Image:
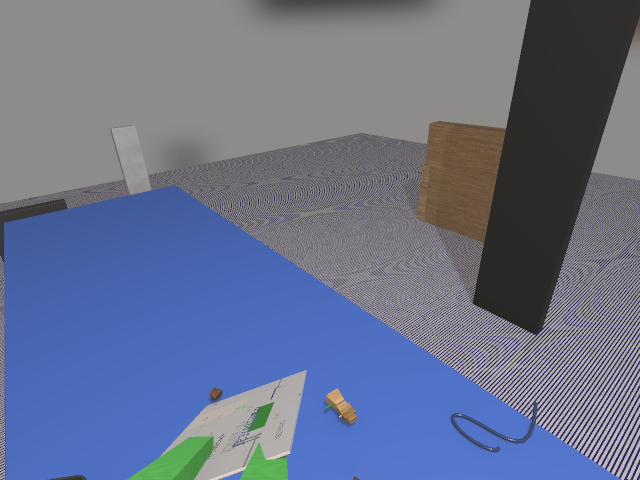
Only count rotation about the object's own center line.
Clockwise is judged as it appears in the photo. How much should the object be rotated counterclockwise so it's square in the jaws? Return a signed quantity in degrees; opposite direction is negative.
-18

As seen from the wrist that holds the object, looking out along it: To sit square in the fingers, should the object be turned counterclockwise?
no

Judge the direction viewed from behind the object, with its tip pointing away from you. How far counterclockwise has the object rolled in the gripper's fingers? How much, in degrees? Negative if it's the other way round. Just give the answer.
+18
